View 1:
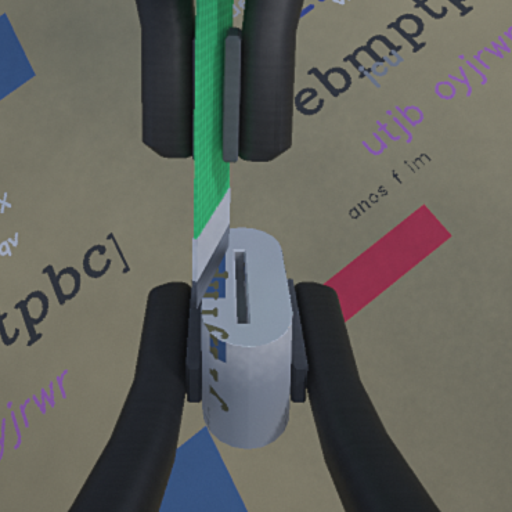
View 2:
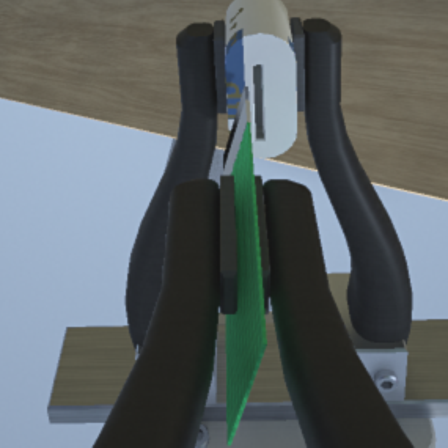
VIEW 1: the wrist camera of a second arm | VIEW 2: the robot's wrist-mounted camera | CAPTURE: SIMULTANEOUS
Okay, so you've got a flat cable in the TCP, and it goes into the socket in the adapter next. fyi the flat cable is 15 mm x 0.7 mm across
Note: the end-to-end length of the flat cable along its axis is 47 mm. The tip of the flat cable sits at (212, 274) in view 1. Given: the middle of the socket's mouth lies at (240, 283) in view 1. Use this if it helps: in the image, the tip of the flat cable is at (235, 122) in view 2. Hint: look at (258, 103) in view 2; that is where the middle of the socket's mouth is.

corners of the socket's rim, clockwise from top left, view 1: (234, 250), (243, 250), (248, 322), (237, 322)
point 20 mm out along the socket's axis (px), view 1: (241, 158)
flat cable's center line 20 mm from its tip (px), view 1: (214, 144)
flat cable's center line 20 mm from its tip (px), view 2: (238, 207)
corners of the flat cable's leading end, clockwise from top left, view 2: (244, 85), (248, 86), (226, 157), (222, 156)
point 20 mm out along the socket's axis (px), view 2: (264, 186)
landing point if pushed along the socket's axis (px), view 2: (235, 112)
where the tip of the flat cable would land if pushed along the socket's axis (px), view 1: (212, 290)

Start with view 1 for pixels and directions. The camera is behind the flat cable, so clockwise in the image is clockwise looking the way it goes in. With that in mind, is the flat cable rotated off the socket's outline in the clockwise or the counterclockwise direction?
It's rotated off in the clockwise direction.

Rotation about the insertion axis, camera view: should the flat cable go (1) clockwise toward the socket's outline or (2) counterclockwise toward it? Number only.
2

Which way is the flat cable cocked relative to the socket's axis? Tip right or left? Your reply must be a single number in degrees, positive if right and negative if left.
-1

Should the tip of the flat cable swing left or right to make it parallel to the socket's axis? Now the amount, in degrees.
1° right

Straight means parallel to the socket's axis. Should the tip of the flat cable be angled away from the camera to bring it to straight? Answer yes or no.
yes

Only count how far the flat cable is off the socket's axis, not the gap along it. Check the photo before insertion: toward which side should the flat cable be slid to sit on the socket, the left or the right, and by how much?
The right, 4 mm

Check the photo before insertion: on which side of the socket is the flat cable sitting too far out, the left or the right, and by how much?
The left, 4 mm

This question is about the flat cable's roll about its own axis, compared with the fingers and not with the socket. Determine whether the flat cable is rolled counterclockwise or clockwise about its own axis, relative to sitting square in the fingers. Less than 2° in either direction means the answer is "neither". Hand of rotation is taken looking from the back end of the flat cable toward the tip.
clockwise

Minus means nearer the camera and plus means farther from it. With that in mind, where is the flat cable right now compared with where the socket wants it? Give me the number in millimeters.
-2 mm

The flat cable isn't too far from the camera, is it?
No, it isn't.

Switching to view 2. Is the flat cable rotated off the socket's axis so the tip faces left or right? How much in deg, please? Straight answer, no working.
1° left
